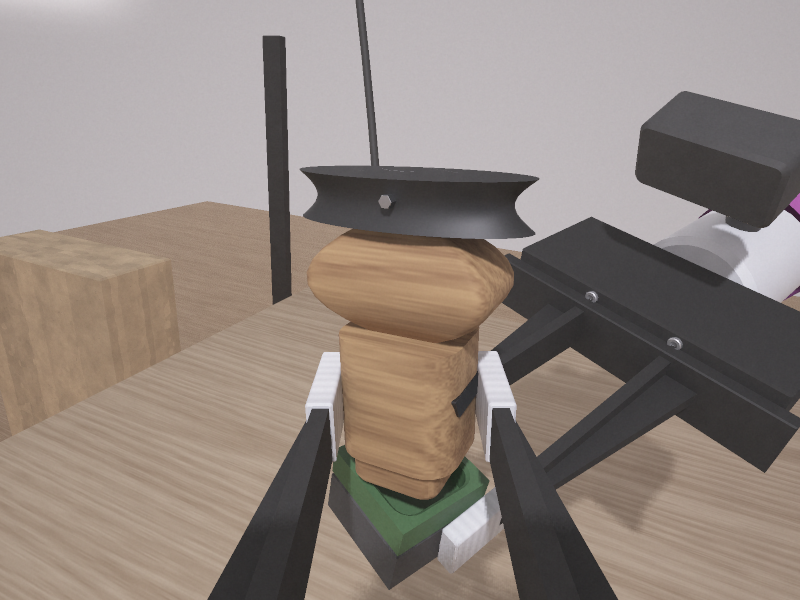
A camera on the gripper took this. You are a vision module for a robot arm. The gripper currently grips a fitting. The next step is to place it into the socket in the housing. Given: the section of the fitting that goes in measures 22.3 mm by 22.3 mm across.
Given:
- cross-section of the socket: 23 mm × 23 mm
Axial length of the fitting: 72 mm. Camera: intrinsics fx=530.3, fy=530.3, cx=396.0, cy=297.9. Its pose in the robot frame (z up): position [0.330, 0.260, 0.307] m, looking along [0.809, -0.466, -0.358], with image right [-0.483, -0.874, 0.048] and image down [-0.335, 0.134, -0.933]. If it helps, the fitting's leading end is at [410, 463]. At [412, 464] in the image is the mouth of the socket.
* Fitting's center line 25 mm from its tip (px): [409, 376]
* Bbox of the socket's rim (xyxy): [350, 420, 473, 518]
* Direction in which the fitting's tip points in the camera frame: [0.01, 0.94, 0.35]
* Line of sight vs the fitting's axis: 52 deg
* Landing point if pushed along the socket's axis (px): [408, 472]

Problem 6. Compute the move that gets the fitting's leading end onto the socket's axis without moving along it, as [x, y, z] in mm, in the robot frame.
[1.9, -2.2, 0.4]

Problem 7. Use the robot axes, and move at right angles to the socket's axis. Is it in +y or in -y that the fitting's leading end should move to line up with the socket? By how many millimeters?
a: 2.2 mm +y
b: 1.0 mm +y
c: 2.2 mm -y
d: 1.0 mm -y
c

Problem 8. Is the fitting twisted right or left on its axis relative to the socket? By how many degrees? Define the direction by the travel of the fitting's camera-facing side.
Right, 24 deg

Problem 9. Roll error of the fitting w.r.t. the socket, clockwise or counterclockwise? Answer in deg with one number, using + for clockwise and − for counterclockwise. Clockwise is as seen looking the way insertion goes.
-24

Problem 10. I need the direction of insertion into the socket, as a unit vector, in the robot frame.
[0.21, 0.00, -0.98]

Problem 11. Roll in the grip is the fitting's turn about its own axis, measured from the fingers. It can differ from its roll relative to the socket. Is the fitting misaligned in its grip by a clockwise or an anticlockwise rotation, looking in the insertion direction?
Clockwise

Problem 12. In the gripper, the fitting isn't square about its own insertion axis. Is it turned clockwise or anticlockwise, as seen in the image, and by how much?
clockwise, 26°

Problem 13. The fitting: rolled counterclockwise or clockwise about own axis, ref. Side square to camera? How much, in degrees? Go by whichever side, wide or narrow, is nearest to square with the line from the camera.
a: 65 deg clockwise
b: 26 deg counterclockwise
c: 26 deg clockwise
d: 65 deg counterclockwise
c

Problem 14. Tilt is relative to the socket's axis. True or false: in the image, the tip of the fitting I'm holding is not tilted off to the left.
True

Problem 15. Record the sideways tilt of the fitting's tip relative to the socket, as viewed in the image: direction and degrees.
Right, 12°

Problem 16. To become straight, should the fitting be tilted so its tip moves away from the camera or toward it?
It should be tilted so its tip moves away from the camera.

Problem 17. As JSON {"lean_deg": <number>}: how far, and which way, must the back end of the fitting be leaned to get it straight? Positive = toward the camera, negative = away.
{"lean_deg": 9}

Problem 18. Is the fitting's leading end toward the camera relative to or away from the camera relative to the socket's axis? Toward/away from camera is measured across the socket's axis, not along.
Toward

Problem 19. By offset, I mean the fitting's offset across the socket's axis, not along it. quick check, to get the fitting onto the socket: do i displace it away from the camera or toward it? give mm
away from the camera, 2.9 mm
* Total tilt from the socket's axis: 15 deg
